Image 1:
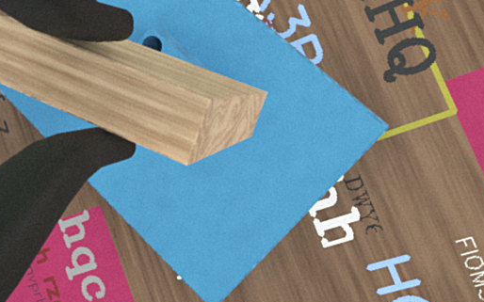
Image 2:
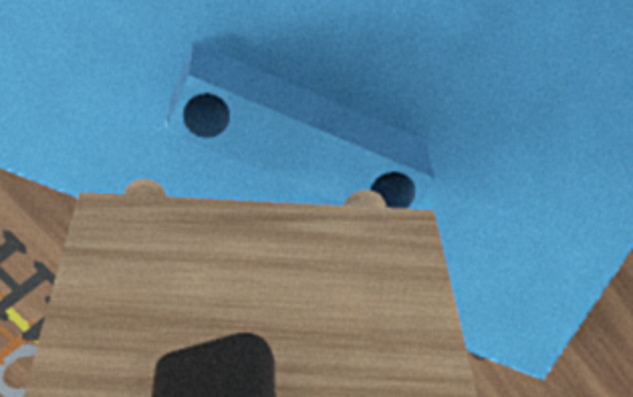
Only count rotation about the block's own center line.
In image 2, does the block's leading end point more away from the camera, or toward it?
Away
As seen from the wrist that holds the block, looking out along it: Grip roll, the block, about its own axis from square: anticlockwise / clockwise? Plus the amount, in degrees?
22° clockwise
